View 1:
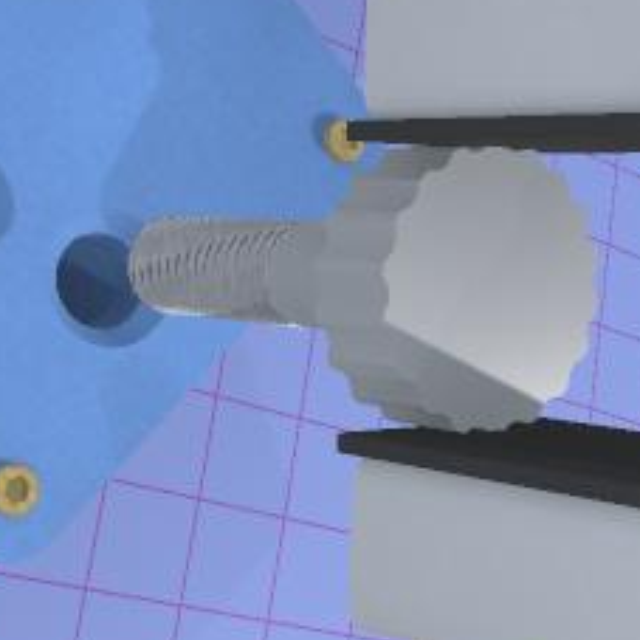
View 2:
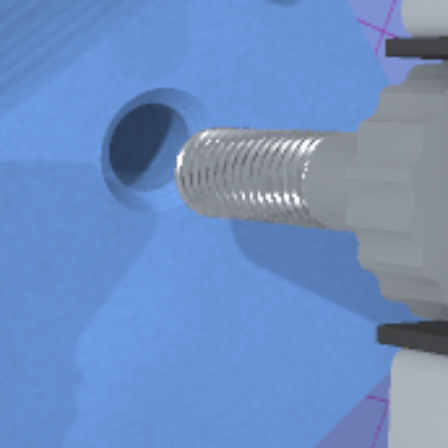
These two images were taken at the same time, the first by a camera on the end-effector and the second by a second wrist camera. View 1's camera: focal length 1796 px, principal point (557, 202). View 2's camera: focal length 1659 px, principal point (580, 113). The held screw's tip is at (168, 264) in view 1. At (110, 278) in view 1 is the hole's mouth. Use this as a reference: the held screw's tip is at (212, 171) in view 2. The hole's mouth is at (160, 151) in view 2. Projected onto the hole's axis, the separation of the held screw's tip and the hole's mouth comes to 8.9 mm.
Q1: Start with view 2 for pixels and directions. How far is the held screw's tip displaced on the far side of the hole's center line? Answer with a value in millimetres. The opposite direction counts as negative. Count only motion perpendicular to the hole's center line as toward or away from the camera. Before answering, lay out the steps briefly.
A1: View 2: leading end at (212, 171), hole at (160, 151)
View 1: leading end at (168, 264), hole at (110, 278)
Let g be the gap along the axis, d the offset away from view 2's camera, and s the offset downward in view 2
s ≈ 0.0 mm
In view 2 it looks 4.8 mm out along the axis: 0.54 g + 0.84 d = 4.8
In view 1 it looks 4.6 mm out along the axis: 0.51 g - 0.74 d + 0.43 s = 4.6
Solving: g = 9.0 mm, d = 0.0 mm
=> 0.0
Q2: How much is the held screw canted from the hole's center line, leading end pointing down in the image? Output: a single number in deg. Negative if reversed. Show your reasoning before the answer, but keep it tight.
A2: Leading end at (212, 171)
30 mm back along its center line: (433, 187)
If it were straight, that would be at (431, 255)
The difference has a component of 64.3 px up in the image
At about 13.52 px/mm, that's 64.3 / 13.52 = 4.8 mm
Its rear end leans asin(4.8 / 30) = 9° that way, so its leading end points down in the image
=> 9
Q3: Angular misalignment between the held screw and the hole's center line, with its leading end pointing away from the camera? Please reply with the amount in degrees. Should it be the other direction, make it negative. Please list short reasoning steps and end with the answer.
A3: Leading end at (212, 171)
30 mm back along its center line: (433, 187)
If it were straight, that would be at (431, 255)
The difference has a component of 18.7 px towards the camera
At about 10.03 px/mm, that's 18.7 / 10.03 = 1.9 mm
Its rear end leans asin(1.9 / 30) = 4° that way, so its leading end points away from the camera
=> 4
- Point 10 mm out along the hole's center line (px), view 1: (174, 262)
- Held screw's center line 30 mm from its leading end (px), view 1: (408, 281)
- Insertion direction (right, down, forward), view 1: [-0.69, 0.16, 0.71]
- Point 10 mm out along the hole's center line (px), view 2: (220, 174)
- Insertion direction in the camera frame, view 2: [-0.69, -0.19, 0.70]
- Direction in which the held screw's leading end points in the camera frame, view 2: [-0.70, -0.02, 0.71]
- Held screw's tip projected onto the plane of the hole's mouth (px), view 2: (159, 151)
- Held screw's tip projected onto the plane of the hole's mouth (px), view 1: (111, 278)
